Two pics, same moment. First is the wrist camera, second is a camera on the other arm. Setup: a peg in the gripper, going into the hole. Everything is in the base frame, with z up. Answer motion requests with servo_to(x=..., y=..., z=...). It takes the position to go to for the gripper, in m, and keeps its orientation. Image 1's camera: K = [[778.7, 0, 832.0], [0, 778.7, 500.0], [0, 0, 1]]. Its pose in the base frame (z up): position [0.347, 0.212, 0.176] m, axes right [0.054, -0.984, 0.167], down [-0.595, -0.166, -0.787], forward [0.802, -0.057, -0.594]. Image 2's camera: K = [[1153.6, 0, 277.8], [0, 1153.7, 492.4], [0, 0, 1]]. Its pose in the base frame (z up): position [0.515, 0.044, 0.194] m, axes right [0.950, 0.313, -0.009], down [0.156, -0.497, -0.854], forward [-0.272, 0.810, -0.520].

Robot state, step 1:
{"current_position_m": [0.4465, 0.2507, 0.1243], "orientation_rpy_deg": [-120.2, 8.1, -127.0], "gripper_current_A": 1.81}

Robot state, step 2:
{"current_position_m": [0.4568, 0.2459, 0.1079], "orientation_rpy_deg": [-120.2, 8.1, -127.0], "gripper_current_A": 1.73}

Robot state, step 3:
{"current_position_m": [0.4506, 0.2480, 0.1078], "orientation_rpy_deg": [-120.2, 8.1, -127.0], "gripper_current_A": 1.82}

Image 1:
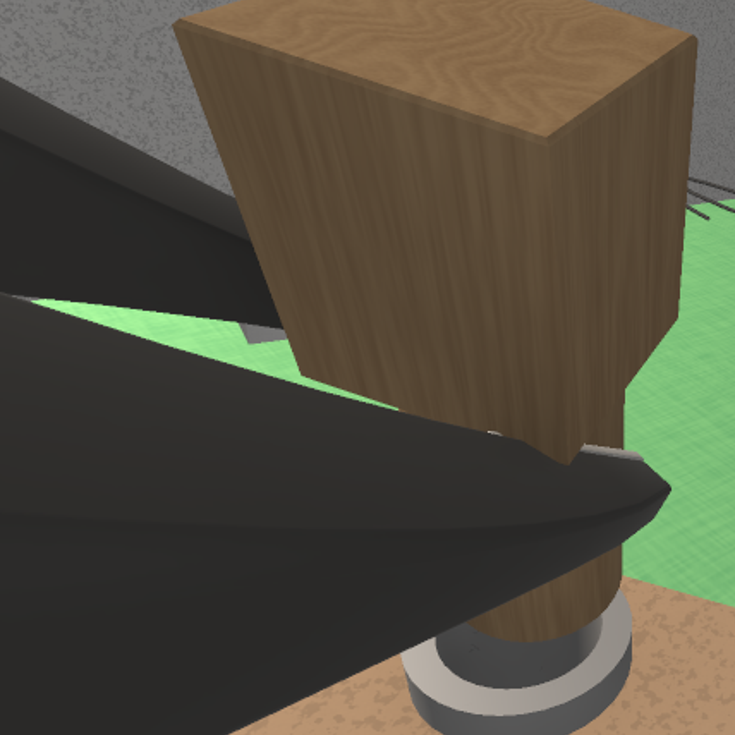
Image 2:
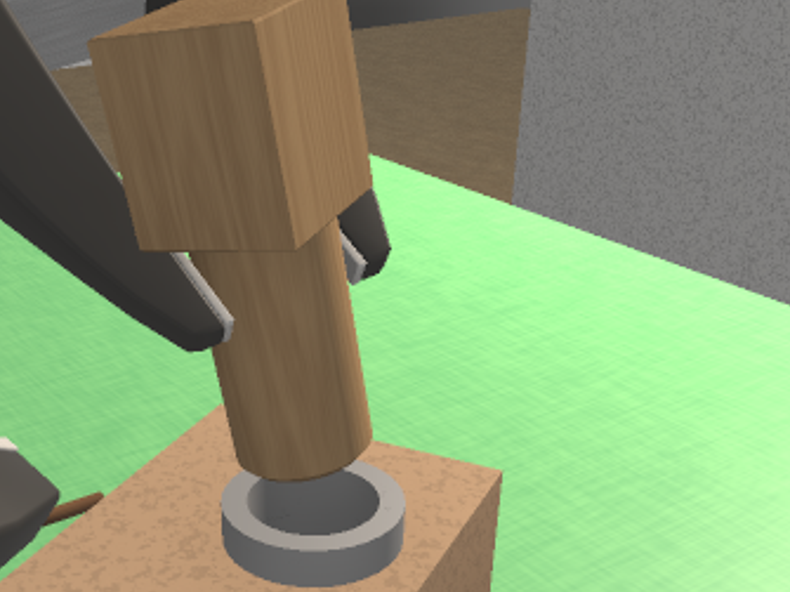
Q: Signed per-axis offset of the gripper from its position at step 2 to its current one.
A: [-0.0062, 0.0021, -0.0001]
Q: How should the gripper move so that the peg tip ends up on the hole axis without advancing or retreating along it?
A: servo_to(x=0.4511, y=0.2522, z=0.1078)
